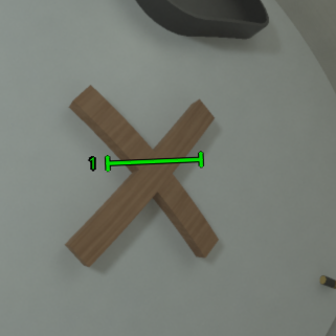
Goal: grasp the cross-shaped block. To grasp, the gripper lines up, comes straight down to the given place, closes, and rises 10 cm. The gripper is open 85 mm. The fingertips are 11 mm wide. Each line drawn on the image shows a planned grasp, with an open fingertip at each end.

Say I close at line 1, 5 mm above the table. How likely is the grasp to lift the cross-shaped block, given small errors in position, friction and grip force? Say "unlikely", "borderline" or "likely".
likely
